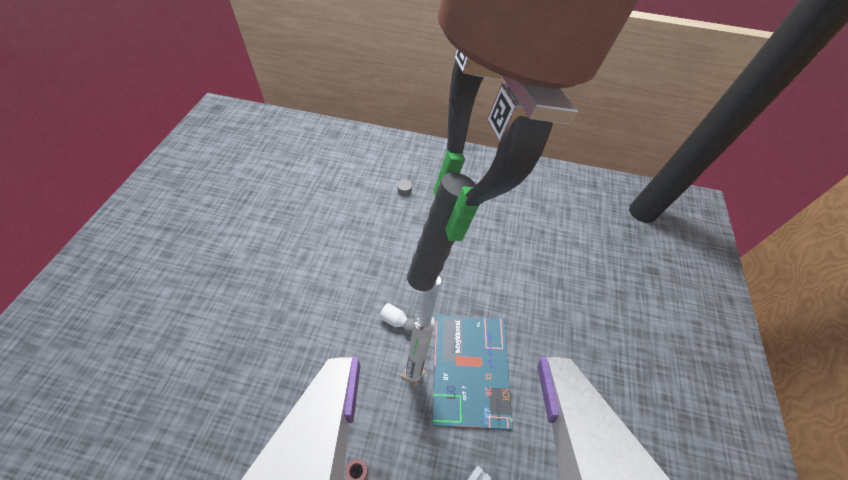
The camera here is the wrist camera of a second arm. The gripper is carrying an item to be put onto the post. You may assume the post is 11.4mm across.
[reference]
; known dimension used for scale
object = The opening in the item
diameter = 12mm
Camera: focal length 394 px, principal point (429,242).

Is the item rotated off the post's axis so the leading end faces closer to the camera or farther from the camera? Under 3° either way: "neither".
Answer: neither
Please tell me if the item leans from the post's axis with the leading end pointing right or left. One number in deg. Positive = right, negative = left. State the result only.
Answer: -8
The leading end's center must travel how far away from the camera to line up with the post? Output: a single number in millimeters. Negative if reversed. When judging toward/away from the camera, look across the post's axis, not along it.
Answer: 2.4
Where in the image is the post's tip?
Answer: (433,280)
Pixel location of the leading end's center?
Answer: (421,279)
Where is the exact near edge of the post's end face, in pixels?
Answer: (432,286)
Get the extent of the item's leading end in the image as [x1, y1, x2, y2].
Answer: [406, 267, 435, 291]
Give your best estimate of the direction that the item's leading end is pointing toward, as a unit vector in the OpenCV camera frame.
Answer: [-0.25, 0.65, 0.72]
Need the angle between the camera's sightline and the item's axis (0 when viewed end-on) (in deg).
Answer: 39°
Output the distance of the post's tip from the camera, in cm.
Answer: 29.4 cm
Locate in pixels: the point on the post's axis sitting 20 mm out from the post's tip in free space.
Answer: (436,263)
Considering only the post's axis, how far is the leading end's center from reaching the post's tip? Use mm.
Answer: 1.6 mm
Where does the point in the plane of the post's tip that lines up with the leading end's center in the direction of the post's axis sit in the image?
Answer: (420,280)
